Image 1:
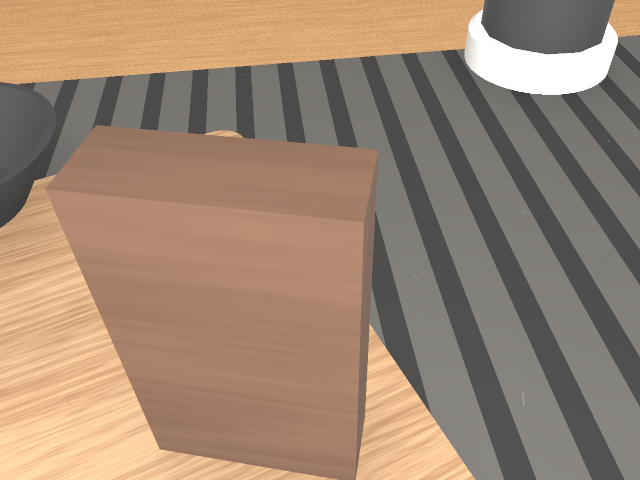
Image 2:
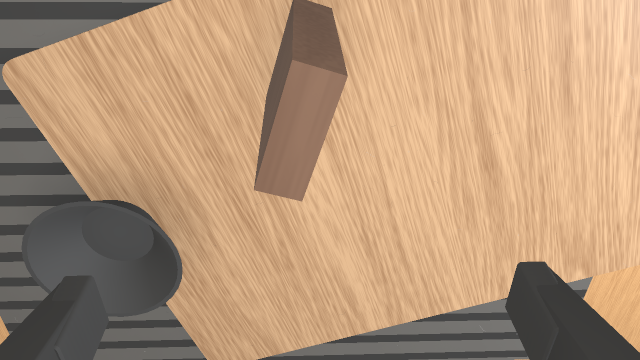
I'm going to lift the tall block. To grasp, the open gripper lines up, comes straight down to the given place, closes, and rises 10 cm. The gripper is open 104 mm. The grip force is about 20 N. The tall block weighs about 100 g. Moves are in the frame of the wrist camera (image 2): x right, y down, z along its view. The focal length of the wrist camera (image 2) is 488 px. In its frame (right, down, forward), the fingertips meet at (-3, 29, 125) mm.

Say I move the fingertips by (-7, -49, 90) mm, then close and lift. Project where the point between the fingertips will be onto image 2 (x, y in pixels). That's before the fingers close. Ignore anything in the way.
(296, 133)

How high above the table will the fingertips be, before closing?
110 mm

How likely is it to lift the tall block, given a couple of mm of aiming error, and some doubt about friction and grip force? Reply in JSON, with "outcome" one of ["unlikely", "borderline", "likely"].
{"outcome": "borderline"}

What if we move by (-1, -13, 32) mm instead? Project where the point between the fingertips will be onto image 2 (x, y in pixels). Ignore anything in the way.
(307, 229)

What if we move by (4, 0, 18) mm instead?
(324, 277)

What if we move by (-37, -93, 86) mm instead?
(226, 30)

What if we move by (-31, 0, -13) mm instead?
(174, 304)

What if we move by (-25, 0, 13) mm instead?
(222, 280)

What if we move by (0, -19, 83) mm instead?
(313, 201)

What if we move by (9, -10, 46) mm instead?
(337, 233)
